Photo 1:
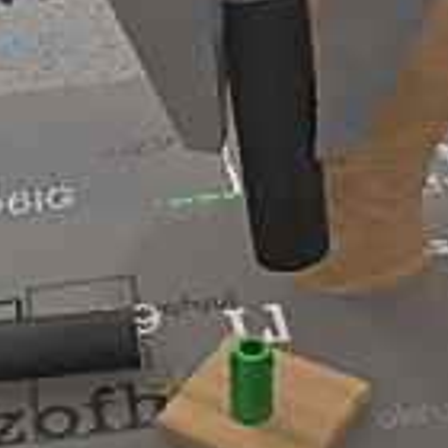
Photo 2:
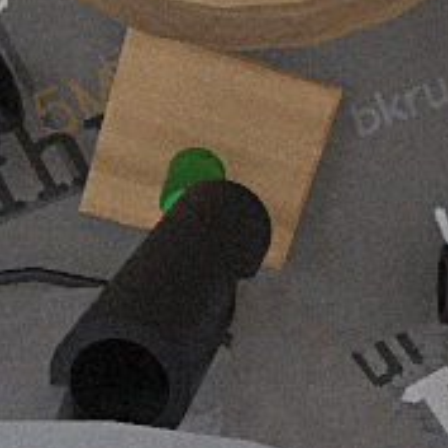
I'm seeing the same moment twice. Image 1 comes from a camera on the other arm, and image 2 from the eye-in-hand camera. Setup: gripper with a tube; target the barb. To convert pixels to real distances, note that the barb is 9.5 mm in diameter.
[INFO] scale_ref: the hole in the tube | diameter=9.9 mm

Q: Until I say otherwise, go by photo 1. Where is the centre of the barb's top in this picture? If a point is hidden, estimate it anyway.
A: (251, 347)
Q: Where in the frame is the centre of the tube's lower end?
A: (292, 251)
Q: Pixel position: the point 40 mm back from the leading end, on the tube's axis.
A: (265, 29)
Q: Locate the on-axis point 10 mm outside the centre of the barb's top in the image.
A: (252, 308)
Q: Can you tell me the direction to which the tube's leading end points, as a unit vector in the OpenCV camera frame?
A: [0.19, 0.70, 0.69]
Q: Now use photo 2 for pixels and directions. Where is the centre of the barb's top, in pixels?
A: (187, 212)
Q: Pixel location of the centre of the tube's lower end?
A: (221, 228)
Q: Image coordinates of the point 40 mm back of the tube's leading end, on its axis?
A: (138, 355)
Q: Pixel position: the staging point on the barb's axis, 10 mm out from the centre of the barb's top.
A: (182, 237)
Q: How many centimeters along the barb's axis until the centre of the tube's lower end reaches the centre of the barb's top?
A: 2.01 cm
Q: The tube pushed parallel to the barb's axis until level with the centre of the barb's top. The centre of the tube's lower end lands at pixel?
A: (228, 178)
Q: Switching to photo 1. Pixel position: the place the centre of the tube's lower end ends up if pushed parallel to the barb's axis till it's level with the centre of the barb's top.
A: (287, 334)
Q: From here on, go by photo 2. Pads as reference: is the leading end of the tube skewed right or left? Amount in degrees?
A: Right, 9 degrees
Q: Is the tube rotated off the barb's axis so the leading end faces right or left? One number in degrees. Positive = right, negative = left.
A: 9
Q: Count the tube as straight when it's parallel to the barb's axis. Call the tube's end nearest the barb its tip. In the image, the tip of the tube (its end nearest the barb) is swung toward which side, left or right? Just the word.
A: right
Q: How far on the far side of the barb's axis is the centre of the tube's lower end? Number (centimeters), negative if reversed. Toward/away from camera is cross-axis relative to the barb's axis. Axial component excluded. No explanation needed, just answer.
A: -0.66
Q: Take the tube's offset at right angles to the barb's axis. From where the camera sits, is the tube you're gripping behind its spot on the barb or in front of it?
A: In front
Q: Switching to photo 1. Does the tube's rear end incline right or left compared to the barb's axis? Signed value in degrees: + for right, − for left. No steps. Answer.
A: -8
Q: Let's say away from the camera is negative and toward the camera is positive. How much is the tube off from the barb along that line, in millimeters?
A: -4.3 mm
